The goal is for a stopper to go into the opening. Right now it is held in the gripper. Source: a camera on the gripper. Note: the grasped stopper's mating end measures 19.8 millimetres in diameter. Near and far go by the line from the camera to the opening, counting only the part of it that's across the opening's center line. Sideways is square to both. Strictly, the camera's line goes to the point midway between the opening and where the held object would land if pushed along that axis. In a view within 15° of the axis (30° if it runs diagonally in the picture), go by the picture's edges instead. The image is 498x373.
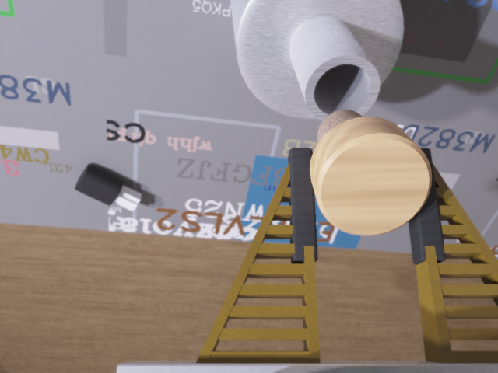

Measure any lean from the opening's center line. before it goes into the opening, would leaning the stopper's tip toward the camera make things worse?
no
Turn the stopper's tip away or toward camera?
toward
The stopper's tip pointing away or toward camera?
away
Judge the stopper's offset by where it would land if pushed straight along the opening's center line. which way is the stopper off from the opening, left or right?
left
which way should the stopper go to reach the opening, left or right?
right
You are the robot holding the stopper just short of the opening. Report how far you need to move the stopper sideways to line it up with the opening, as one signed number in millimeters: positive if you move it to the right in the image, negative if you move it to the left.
+5.7 mm
